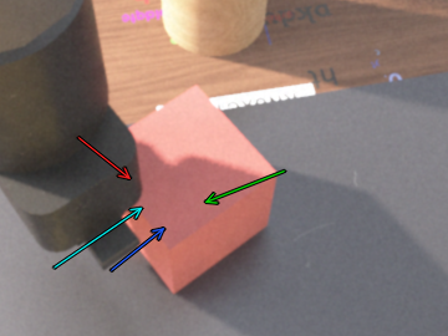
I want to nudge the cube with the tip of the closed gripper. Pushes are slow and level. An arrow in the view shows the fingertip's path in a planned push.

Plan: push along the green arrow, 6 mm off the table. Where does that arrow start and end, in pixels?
From (284, 171) to (206, 201)

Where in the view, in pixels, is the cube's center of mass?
(184, 190)

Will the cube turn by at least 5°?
No.
